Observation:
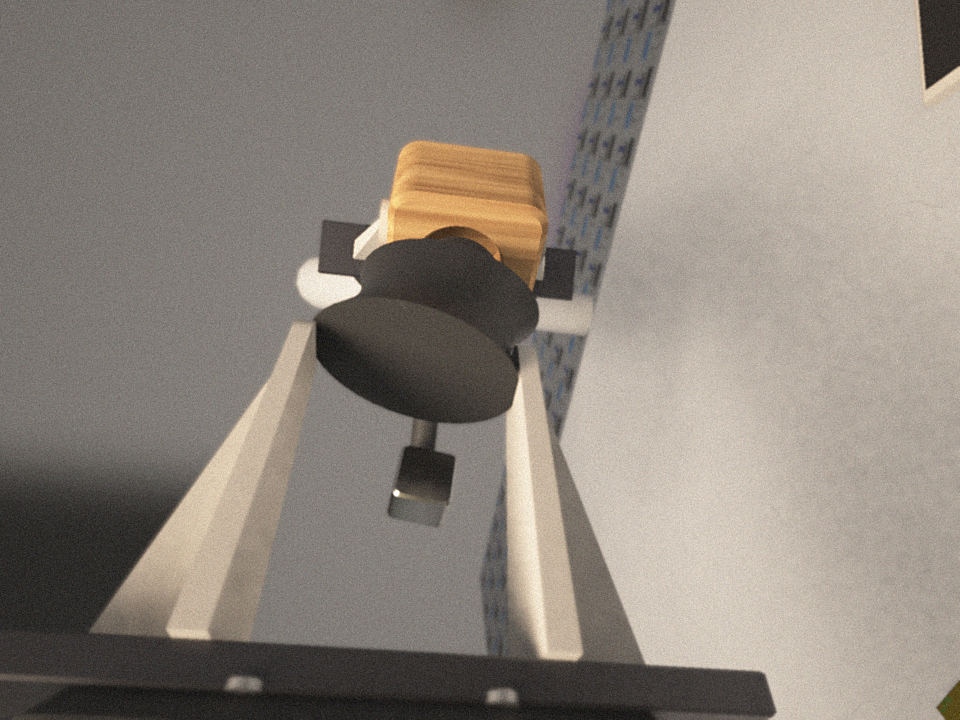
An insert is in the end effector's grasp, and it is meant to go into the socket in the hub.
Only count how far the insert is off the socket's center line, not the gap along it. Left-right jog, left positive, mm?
0.8 mm

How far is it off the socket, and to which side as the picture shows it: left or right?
0.8 mm to the right

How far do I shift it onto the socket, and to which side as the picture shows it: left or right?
0.8 mm to the left

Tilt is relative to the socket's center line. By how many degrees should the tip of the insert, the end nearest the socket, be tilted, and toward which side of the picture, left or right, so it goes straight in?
13° to the left

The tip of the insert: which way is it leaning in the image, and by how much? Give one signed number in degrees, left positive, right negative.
-13°

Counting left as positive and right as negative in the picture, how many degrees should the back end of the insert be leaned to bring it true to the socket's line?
-13°

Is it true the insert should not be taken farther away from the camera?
No

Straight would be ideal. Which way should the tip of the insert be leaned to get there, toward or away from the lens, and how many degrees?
Toward the lens, 10°

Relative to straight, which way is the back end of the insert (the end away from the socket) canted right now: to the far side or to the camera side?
Camera side

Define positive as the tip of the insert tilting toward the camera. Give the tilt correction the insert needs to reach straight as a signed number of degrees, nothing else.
10
